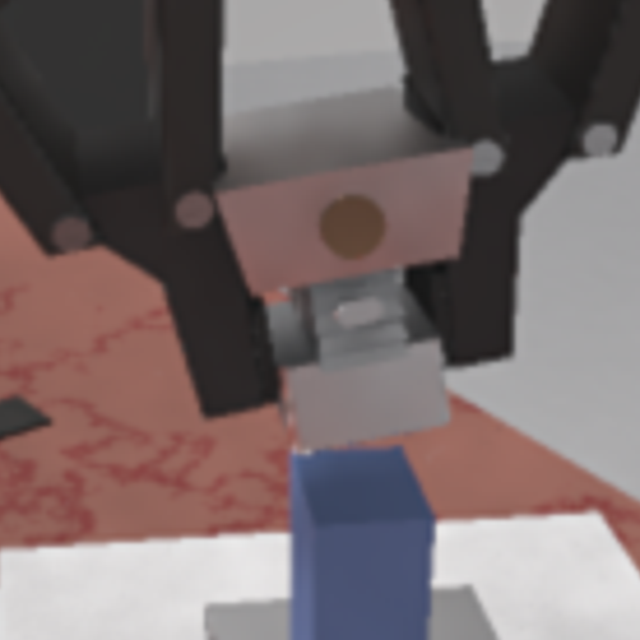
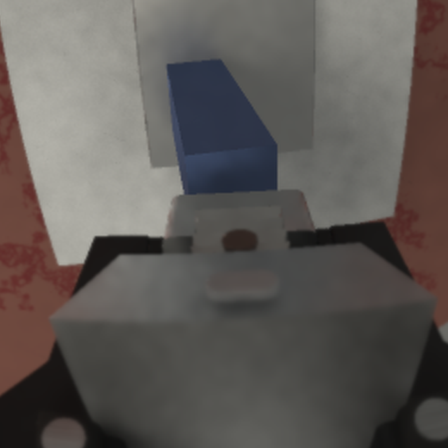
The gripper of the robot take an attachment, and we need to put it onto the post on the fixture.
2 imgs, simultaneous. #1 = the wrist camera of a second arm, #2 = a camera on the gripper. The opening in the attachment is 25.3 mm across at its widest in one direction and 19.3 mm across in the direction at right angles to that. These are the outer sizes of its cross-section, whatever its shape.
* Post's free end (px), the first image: (360, 483)
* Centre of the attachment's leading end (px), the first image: (355, 403)
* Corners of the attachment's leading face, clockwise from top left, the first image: (269, 384), (409, 356), (452, 424), (294, 457)
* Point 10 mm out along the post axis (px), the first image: (363, 422)
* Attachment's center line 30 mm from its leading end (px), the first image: (325, 198)
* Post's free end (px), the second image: (234, 203)
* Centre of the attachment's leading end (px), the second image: (240, 260)
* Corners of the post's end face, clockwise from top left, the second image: (184, 155), (277, 144), (276, 243), (195, 255)
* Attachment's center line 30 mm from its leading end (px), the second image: (248, 401)
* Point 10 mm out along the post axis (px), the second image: (245, 232)
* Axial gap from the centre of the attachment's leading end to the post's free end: 14.3 mm
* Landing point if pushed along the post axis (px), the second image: (226, 215)
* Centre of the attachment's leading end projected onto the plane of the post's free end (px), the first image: (352, 493)

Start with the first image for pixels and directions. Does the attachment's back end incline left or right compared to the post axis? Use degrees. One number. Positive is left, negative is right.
10

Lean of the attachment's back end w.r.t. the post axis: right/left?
Left

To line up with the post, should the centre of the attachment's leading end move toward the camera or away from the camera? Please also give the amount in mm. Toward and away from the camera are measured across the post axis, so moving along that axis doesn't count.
Away, 3.0 mm

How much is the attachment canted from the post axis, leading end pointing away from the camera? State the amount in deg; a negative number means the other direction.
-1
